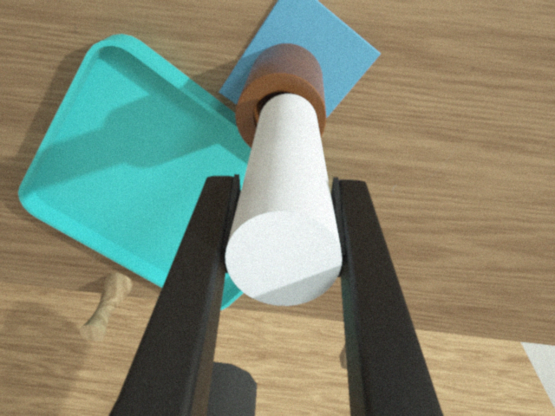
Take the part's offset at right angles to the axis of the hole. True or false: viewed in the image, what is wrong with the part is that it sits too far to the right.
True
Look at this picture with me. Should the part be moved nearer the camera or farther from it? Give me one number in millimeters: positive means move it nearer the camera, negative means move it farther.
-2.3 mm
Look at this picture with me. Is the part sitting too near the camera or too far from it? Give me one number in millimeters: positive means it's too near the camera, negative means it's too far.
+2.3 mm
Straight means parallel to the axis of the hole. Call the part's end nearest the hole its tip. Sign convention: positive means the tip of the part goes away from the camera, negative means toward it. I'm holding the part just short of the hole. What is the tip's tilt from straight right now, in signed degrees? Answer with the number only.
6
